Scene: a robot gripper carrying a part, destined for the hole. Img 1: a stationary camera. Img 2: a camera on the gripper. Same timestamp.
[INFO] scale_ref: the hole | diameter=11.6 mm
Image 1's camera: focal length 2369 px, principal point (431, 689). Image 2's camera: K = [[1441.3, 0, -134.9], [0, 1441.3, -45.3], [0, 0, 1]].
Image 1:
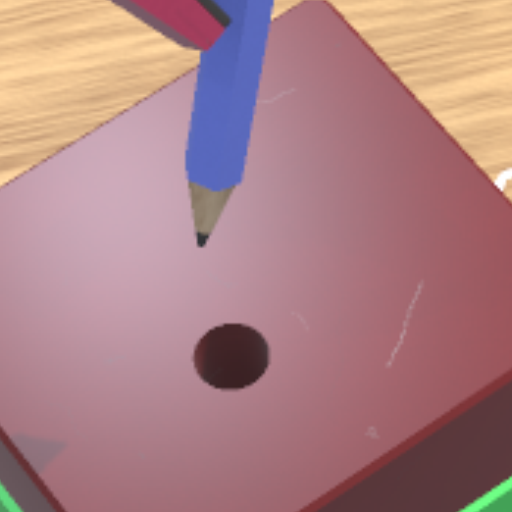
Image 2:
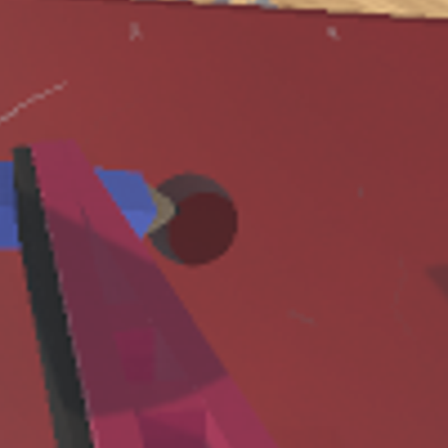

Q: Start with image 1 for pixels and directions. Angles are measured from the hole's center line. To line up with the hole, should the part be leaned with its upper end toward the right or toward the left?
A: Its upper end should be leaned toward the left.
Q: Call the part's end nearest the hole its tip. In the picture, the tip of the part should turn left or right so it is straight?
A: right
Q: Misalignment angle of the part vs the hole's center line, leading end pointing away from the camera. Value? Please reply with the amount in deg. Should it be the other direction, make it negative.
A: -13
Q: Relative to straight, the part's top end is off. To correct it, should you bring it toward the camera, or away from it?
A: toward
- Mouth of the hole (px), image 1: (231, 356)
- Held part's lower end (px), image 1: (200, 245)
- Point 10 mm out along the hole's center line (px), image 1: (224, 321)
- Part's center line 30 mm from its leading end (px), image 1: (229, 70)
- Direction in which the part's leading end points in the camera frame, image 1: [-0.20, 0.61, 0.77]
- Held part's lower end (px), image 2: (177, 210)
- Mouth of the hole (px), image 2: (190, 219)
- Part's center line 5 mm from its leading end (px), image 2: (156, 209)
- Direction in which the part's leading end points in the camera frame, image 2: [0.60, 0.15, 0.78]
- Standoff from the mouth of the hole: 30.0 mm
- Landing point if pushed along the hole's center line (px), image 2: (197, 225)
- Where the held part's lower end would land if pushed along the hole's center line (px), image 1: (224, 356)
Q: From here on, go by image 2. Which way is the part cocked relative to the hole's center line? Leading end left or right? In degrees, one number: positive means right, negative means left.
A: 20
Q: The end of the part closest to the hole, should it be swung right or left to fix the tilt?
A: It should be swung left.
